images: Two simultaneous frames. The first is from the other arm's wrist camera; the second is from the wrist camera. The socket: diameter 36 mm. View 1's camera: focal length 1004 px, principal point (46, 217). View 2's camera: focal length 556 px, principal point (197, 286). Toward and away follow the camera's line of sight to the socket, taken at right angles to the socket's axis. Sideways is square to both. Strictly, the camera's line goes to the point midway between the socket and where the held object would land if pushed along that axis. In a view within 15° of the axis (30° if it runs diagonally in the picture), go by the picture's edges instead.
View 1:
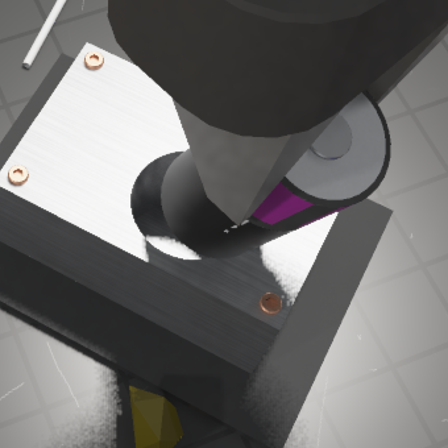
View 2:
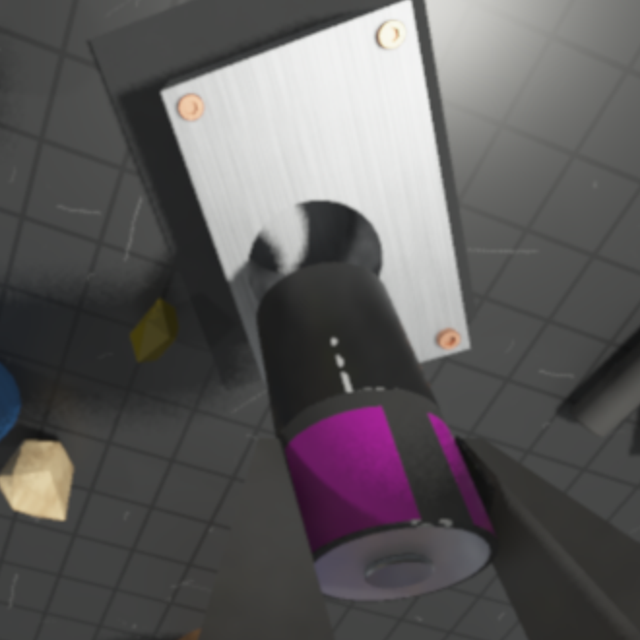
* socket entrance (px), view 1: (191, 203)
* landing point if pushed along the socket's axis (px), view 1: (208, 221)
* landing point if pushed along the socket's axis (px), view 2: (311, 291)
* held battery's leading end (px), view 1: (215, 201)
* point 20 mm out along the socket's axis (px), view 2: (331, 297)
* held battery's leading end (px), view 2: (321, 312)
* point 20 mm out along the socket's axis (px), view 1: (201, 171)
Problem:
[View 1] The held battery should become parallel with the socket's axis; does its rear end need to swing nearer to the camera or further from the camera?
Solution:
further
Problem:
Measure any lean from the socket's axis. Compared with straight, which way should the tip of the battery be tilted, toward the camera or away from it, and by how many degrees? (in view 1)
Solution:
Toward the camera, 7°
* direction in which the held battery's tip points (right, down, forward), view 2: [-0.04, -0.67, 0.74]
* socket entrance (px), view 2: (314, 265)
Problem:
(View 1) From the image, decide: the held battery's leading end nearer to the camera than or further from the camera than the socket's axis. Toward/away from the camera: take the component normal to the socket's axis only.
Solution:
nearer
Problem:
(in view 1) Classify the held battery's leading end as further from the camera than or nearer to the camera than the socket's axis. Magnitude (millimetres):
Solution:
nearer, 3.7 mm
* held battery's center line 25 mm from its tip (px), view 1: (255, 178)
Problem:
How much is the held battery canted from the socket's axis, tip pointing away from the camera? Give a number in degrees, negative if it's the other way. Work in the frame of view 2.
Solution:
-17
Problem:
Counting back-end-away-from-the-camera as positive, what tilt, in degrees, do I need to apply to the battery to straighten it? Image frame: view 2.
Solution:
-17 degrees
